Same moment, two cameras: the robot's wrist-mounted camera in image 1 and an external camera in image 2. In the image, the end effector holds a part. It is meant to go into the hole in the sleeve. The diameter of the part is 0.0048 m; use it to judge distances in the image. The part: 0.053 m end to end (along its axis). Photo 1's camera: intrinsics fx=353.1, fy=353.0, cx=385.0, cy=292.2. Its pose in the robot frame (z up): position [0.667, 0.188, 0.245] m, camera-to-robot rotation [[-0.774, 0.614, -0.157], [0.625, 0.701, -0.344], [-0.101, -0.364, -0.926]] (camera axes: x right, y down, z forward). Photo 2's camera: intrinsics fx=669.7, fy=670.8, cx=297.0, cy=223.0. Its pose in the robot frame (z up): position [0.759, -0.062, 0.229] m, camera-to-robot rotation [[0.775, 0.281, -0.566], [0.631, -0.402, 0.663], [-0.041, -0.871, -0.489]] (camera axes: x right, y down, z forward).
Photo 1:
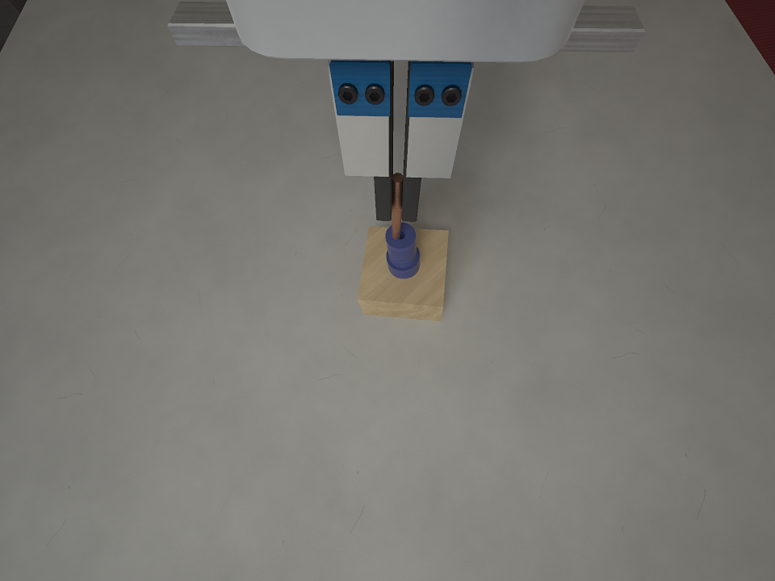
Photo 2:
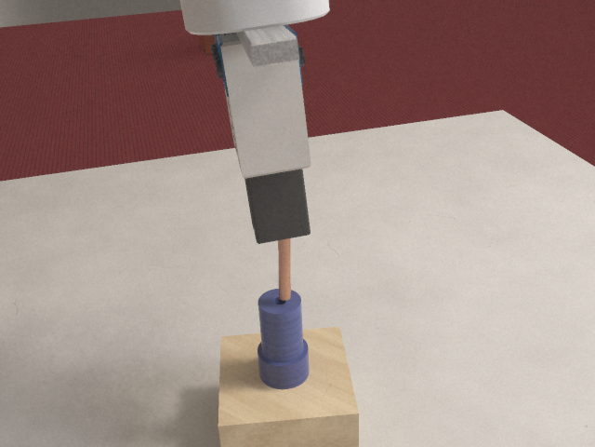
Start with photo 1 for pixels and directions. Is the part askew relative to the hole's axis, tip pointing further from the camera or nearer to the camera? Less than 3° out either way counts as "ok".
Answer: further

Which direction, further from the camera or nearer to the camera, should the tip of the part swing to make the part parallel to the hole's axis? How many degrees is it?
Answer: 4° nearer

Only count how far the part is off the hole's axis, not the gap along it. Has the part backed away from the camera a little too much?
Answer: No

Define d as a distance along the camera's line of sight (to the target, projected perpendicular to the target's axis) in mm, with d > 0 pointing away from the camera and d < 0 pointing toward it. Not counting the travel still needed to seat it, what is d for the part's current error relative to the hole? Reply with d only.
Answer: -2

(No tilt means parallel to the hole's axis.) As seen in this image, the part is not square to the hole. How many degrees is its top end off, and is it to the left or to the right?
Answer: 4 degrees, to the right

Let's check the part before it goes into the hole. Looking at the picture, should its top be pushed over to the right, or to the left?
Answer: Left

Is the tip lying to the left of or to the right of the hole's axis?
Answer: left

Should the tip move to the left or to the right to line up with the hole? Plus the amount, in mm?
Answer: 2 mm right
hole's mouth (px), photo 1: [400, 235]
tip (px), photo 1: [396, 235]
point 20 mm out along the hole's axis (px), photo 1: [398, 215]
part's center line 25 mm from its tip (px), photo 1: [396, 212]
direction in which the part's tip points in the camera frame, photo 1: [0.02, 0.31, 0.95]
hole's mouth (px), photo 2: [279, 300]
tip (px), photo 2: [284, 297]
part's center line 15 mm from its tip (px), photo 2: [284, 263]
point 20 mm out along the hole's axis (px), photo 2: [276, 259]
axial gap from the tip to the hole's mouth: 3 mm
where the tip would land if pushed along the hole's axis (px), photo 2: [285, 303]
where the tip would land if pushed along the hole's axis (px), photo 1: [396, 238]

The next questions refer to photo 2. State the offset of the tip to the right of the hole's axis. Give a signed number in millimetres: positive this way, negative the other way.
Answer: 2

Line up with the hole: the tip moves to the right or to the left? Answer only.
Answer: left
